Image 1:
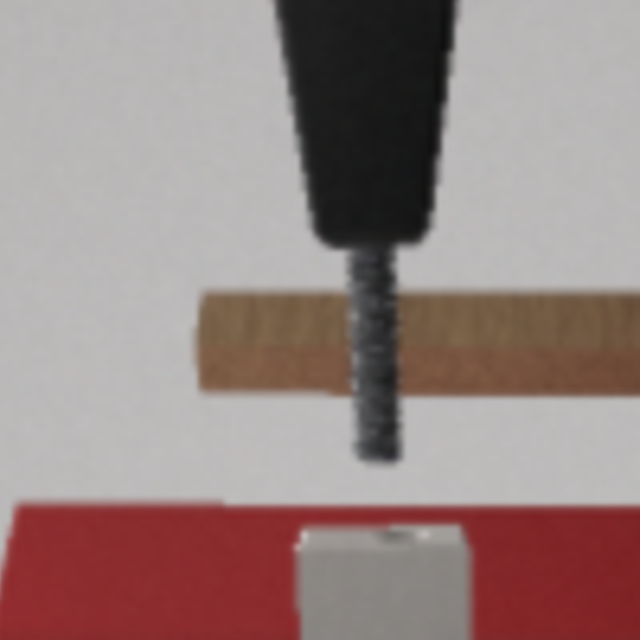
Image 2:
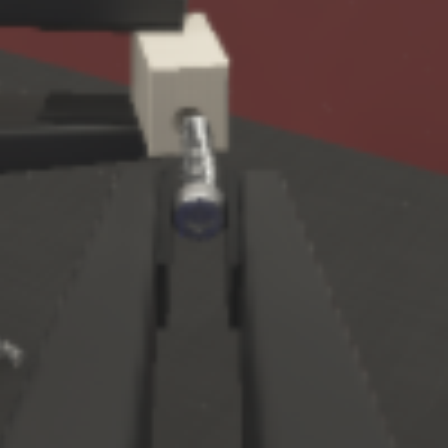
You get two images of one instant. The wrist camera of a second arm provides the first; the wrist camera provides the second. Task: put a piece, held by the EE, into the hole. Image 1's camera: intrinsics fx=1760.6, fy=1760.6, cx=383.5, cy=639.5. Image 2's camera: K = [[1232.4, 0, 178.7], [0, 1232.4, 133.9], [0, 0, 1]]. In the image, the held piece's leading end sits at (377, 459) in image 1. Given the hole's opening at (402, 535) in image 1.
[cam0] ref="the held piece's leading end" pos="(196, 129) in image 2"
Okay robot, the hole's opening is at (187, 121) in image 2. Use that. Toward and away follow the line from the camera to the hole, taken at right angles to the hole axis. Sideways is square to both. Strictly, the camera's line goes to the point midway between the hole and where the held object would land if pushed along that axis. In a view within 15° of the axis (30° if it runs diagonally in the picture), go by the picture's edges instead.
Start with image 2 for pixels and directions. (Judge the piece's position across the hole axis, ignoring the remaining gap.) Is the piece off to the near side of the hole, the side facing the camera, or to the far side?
near
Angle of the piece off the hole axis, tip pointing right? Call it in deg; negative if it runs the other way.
9
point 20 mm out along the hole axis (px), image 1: (396, 329)
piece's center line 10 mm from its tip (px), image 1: (374, 357)
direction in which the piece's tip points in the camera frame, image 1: [0.03, 0.93, 0.37]
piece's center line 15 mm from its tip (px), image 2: (197, 172)
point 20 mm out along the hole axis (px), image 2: (210, 176)
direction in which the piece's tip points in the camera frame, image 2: [0.00, -0.44, 0.90]
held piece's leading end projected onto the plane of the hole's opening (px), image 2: (188, 109)
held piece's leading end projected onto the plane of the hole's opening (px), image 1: (380, 536)
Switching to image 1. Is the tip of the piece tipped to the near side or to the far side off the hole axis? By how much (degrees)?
far side, 10°
